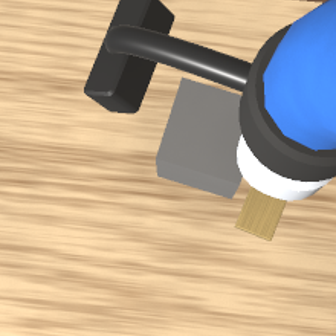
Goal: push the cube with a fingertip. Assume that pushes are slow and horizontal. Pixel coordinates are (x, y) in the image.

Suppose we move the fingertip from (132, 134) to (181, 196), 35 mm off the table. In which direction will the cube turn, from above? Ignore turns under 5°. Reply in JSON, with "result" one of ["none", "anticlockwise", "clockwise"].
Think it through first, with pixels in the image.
In the image, it goes mostly down.
The center of mass is at (208, 141).
The push's line passes left of the center of mass.
Pushing down, left of the center of mass, turns it counterclockwise.
Answer: {"result": "anticlockwise"}
